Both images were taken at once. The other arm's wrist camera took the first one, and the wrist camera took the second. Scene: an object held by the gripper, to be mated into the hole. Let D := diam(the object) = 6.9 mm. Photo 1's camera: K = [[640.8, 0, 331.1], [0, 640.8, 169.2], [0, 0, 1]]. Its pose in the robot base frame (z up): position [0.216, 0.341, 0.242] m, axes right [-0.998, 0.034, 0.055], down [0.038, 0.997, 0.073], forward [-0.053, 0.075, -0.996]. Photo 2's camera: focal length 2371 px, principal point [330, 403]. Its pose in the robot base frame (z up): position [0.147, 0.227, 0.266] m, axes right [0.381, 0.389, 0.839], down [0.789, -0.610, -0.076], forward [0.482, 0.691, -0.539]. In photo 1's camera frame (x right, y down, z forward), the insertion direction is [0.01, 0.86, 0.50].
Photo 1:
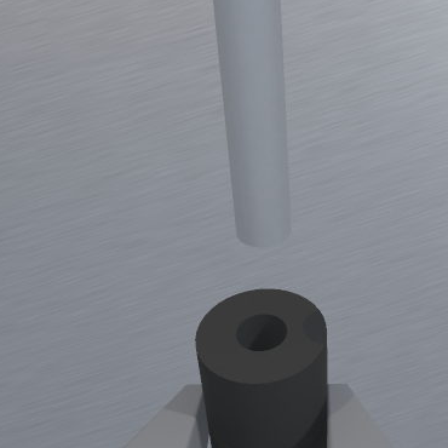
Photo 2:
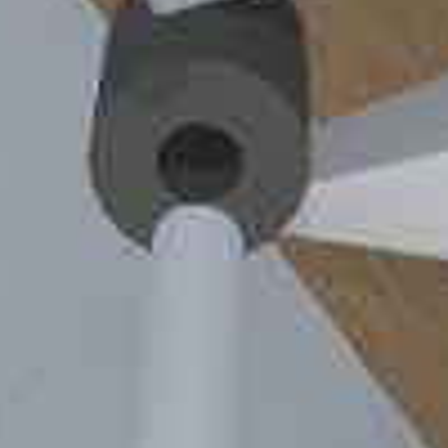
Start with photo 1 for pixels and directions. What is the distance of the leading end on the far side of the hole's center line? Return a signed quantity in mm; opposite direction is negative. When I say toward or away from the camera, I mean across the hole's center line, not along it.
-1.2
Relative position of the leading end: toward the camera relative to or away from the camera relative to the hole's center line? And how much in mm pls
toward, 1.2 mm
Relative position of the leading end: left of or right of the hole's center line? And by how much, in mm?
right, 1.4 mm
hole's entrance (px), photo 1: [261, 332]
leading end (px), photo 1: [263, 230]
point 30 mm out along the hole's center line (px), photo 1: [245, 144]
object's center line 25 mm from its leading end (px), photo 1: [249, 38]
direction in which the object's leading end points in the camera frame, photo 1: [0.01, 0.86, 0.50]
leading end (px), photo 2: [197, 245]
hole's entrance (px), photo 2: [199, 163]
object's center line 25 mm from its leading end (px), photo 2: [186, 416]
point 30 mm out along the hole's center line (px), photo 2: [187, 341]
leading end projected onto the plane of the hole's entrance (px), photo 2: [204, 144]
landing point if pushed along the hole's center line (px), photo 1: [271, 337]
